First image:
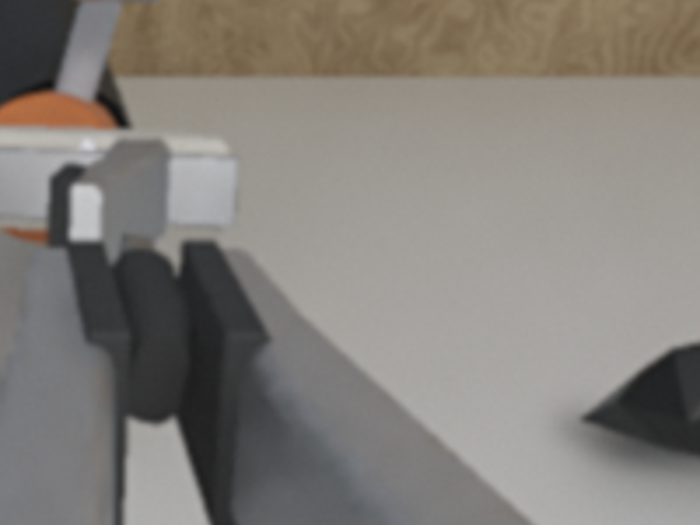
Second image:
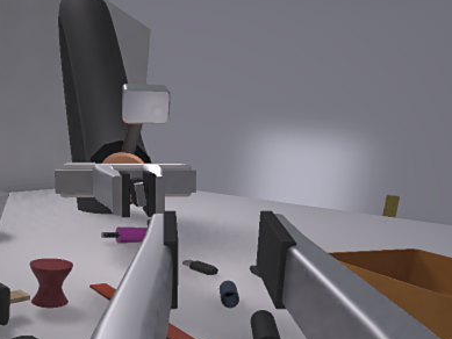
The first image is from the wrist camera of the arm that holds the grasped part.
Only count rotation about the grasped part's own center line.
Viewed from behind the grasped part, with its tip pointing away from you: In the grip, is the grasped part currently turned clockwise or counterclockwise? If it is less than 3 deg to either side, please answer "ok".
Clockwise

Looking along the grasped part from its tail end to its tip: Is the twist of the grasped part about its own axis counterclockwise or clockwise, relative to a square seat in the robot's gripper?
Clockwise

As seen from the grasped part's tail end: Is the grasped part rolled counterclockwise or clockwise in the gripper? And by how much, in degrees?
Clockwise, 10.0 deg

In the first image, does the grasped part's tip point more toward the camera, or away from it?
Away

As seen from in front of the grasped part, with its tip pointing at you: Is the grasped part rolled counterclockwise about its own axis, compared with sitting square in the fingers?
Yes
